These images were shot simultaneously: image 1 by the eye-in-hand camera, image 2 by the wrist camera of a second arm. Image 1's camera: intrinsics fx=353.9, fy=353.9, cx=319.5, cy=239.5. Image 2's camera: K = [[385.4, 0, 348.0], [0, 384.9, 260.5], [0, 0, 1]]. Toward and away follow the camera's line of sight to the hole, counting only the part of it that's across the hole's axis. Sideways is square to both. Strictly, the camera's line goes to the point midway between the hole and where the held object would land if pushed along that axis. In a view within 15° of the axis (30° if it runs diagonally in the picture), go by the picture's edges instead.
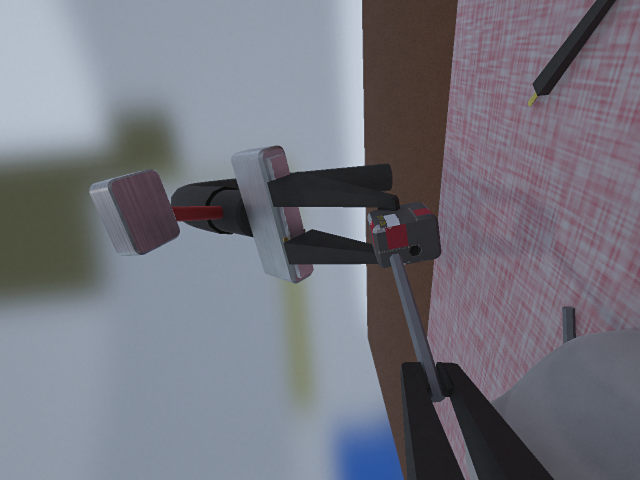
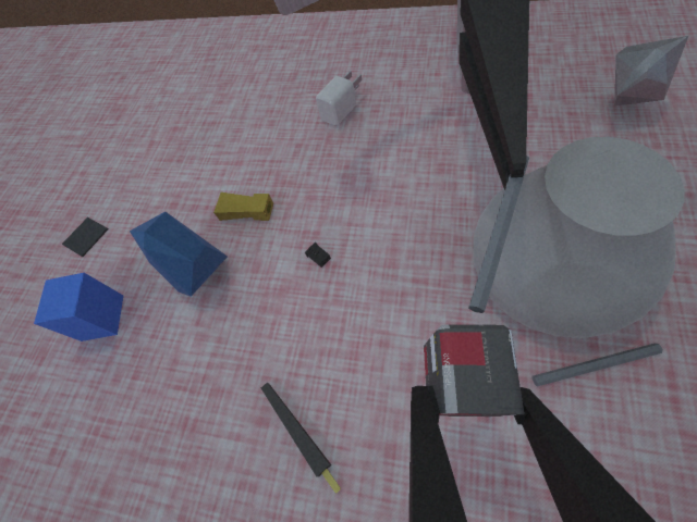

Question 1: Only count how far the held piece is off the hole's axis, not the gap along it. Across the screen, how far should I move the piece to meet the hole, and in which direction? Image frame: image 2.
2 mm to the left
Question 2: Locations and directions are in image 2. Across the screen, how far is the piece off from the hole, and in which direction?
2 mm to the right
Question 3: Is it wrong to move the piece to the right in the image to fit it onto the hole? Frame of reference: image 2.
Yes
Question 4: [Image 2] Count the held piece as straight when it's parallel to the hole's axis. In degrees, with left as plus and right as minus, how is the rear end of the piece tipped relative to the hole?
-21°
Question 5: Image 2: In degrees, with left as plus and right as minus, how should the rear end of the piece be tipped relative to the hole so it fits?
+21°
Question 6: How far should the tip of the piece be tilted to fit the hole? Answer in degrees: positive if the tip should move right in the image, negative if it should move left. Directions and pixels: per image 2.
+21°
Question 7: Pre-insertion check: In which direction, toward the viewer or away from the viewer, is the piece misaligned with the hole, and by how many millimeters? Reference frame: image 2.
Toward the viewer, 13 mm
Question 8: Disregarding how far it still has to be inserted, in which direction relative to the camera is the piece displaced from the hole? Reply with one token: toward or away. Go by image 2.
toward
